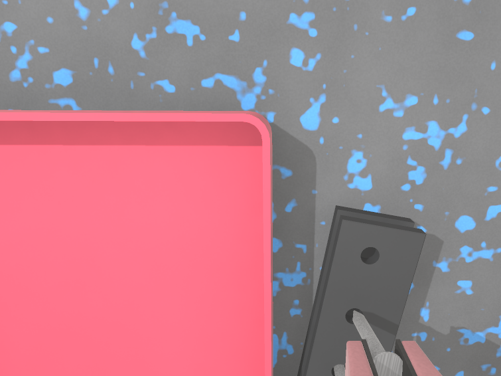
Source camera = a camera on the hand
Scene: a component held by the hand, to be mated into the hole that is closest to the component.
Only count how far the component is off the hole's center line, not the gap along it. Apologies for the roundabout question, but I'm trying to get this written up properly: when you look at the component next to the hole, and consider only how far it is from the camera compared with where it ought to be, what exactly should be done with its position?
Move it farther from the camera
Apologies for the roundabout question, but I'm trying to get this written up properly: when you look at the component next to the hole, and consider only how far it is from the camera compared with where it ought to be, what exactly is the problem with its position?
It's too close to the camera
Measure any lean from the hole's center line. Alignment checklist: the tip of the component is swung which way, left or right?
left
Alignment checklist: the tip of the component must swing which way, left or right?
right
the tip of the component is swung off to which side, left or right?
left
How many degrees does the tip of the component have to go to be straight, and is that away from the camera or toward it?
6°, toward the camera
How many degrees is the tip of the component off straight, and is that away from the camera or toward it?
6°, away from the camera
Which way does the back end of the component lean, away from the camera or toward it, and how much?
Toward the camera, 6 degrees.
